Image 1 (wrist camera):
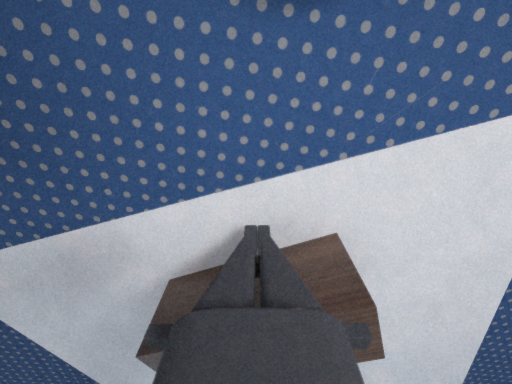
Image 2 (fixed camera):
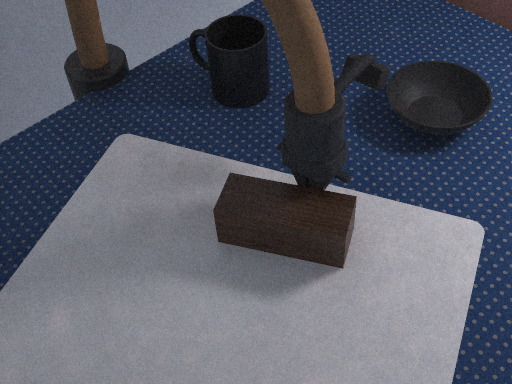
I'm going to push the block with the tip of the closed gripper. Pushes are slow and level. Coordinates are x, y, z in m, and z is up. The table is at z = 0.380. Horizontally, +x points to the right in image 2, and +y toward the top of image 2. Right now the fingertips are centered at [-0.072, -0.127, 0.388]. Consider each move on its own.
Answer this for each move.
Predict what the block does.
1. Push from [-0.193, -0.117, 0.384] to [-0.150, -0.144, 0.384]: It slides along with almost no turn.
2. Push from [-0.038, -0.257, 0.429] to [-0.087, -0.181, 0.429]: It slides, and turns counterclockwise by about 25° (seen from above).
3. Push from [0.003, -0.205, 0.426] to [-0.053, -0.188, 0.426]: It slides along with almost no turn.
